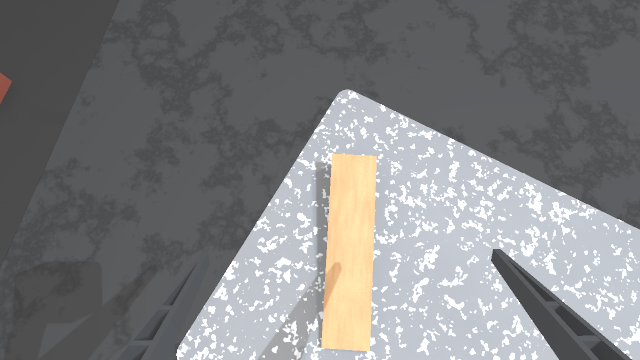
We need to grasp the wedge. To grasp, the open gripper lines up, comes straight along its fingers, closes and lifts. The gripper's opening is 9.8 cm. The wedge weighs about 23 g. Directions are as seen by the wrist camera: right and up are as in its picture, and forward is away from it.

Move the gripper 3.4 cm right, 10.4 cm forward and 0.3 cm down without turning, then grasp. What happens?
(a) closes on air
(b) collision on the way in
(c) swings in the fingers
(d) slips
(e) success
e

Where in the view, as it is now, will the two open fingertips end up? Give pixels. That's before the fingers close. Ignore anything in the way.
(312, 228) and (469, 227)

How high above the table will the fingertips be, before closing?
0.8 cm

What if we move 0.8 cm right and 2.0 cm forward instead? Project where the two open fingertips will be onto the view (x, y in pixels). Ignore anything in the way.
(244, 247) and (489, 244)

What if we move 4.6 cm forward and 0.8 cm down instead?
(238, 254) and (447, 252)

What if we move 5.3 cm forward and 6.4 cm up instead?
(241, 103) and (442, 100)

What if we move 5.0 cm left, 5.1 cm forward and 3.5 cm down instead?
(135, 309) and (338, 307)

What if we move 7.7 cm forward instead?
(250, 228) and (427, 226)

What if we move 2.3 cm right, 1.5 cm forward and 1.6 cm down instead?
(281, 291) and (534, 288)
